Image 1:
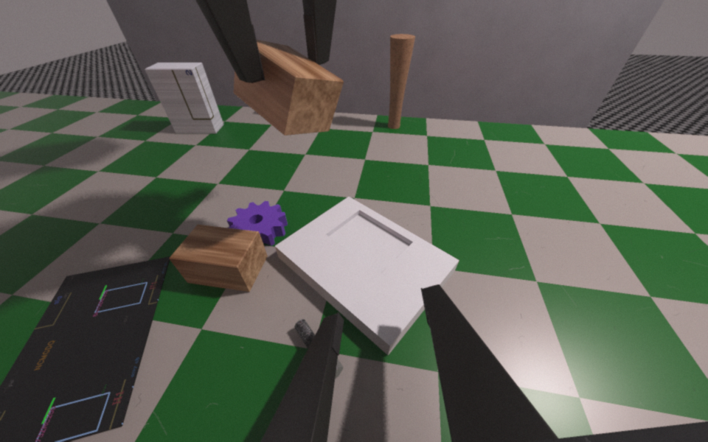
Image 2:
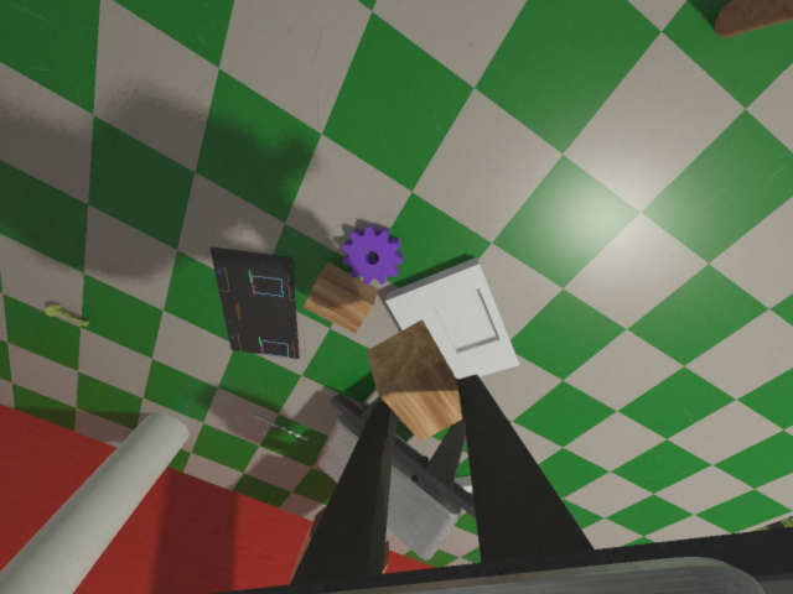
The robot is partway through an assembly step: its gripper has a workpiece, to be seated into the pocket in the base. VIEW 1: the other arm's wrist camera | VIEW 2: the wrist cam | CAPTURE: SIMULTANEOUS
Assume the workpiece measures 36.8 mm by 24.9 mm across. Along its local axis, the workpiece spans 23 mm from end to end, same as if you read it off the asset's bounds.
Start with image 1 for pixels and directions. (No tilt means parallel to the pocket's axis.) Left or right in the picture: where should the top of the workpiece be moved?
Left
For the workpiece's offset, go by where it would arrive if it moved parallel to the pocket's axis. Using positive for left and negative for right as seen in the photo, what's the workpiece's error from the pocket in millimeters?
+39.0 mm
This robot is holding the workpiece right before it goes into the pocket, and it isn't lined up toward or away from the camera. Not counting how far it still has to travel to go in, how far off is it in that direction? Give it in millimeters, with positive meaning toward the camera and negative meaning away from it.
-16.2 mm
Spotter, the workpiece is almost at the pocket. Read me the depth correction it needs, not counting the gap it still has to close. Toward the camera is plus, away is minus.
+16.2 mm
